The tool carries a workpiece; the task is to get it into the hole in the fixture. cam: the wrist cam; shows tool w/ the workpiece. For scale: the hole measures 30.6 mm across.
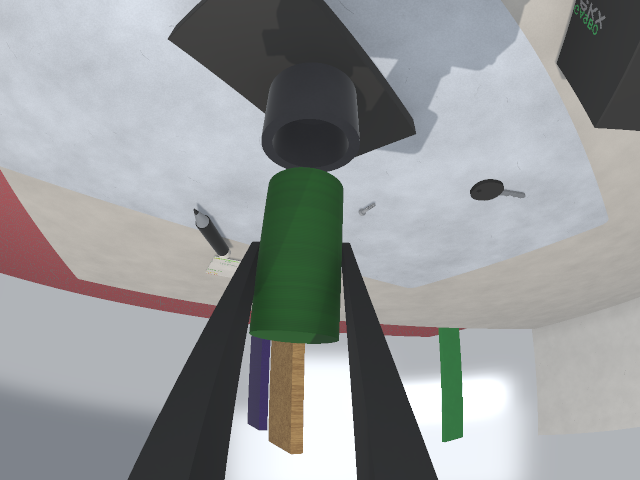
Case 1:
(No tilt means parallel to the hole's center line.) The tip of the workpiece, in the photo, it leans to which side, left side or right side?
right
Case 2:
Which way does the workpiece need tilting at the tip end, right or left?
Left
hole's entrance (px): [310, 145]
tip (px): [305, 189]
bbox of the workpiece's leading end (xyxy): [268, 167, 343, 208]
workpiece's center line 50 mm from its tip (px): [294, 327]
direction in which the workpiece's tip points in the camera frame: [0.05, -0.90, 0.43]
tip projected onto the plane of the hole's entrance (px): [307, 144]
